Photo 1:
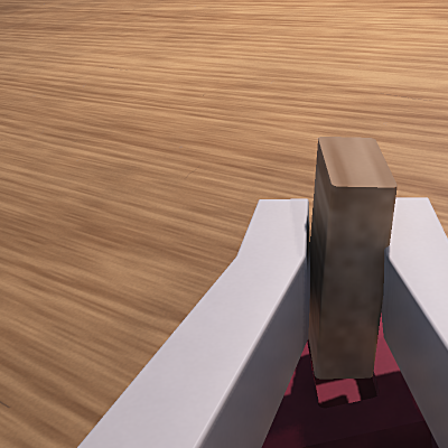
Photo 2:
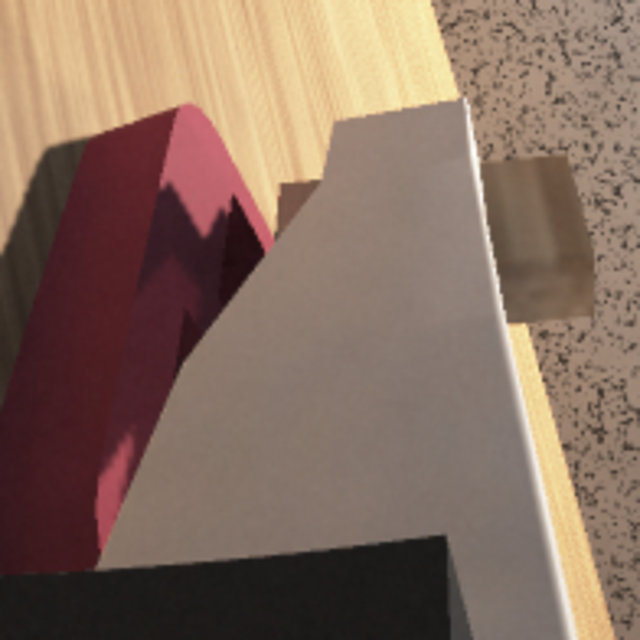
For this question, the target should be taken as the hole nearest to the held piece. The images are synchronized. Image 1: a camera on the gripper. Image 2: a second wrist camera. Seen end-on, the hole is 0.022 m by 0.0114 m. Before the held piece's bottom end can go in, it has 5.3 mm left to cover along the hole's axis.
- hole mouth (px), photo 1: (341, 364)
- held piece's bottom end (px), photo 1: (336, 342)
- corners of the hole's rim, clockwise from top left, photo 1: (306, 336), (360, 324), (381, 396), (319, 409)
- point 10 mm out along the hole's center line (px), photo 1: (333, 322)
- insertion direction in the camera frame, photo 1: [0.16, 0.89, 0.43]
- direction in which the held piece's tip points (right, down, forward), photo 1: [-0.08, 0.91, 0.41]
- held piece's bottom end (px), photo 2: (282, 262)
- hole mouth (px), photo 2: (244, 274)
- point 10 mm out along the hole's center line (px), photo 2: (317, 252)
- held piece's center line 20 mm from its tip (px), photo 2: (440, 247)
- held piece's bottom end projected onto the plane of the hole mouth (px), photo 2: (244, 273)
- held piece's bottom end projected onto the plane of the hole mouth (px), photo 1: (341, 363)

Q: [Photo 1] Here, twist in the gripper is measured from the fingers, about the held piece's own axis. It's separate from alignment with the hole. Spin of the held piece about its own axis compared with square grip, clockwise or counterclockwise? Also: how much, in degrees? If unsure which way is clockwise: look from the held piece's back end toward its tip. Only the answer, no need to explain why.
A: 7° counterclockwise

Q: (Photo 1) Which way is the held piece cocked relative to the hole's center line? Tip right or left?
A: left

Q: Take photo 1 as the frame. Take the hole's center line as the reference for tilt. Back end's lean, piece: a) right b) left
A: a

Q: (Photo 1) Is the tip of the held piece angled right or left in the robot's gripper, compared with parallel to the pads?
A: left

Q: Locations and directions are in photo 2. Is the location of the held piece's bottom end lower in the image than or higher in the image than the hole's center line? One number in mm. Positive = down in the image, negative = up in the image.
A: 0
